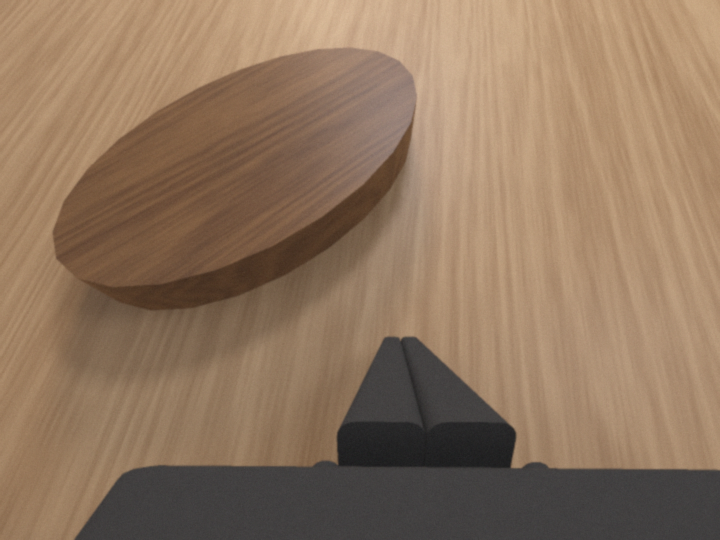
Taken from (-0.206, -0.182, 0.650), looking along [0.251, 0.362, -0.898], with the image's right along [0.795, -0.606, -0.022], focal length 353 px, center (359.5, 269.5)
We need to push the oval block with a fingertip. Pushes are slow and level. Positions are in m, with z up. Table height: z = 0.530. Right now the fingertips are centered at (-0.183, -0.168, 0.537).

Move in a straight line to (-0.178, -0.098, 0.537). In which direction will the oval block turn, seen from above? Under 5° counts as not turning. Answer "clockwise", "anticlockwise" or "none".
none

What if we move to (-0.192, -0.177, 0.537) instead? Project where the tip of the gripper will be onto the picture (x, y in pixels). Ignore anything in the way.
(397, 398)

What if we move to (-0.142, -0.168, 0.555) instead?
(509, 259)

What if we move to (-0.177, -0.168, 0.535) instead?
(413, 346)
